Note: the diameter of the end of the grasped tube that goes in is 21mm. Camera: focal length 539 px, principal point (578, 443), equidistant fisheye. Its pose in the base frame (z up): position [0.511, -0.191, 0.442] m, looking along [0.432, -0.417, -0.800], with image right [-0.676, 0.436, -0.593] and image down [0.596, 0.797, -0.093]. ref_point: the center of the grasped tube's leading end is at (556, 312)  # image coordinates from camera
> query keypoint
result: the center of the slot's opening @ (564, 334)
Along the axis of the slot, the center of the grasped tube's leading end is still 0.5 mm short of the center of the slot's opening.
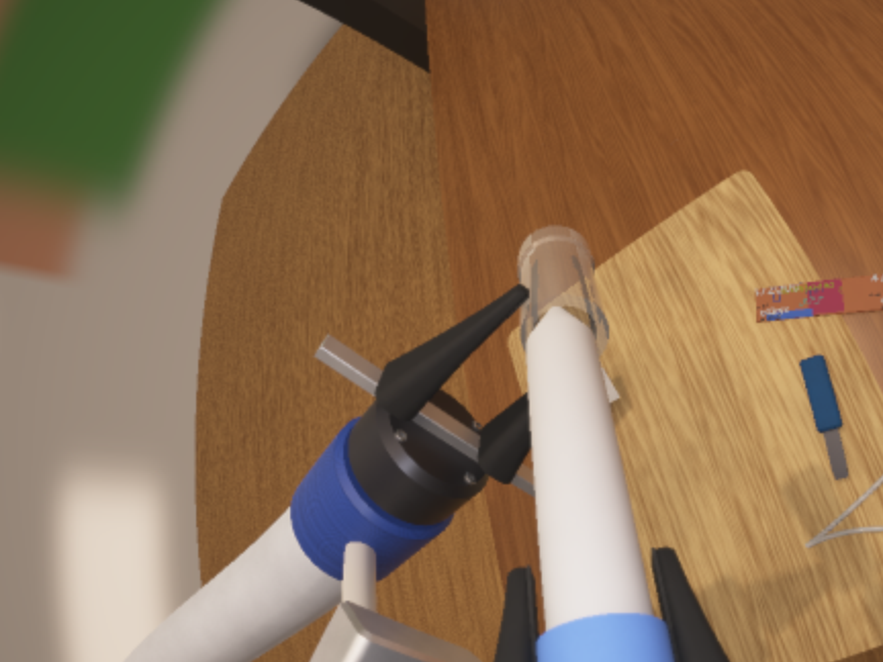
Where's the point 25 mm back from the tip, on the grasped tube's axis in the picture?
(562, 359)
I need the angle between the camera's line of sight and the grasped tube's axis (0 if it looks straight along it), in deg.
33.5
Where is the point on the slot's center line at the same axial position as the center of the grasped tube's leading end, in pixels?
(565, 335)
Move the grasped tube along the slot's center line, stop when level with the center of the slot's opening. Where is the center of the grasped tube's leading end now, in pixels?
(556, 312)
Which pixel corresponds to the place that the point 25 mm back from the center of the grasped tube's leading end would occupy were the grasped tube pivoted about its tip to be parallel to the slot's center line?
(560, 351)
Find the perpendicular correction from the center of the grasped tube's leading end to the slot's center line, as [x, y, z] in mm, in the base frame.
[4.5, 3.9, -6.9]
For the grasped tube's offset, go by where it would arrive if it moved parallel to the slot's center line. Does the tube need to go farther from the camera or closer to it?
Farther from the camera, by 8.9 mm.
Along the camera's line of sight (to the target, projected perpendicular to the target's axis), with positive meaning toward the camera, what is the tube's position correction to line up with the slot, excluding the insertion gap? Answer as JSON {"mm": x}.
{"mm": -8.9}
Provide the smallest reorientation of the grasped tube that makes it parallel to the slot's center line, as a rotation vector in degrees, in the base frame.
[6, -2, 4]
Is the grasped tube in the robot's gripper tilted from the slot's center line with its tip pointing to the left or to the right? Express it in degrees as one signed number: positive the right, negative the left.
-0.8
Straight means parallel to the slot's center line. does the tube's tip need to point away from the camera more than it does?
yes
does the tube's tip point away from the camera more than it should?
no
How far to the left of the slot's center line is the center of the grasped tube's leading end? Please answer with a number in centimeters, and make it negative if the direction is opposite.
0.19
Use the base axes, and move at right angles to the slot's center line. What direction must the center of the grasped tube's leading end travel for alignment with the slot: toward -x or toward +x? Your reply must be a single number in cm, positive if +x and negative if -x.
0.45
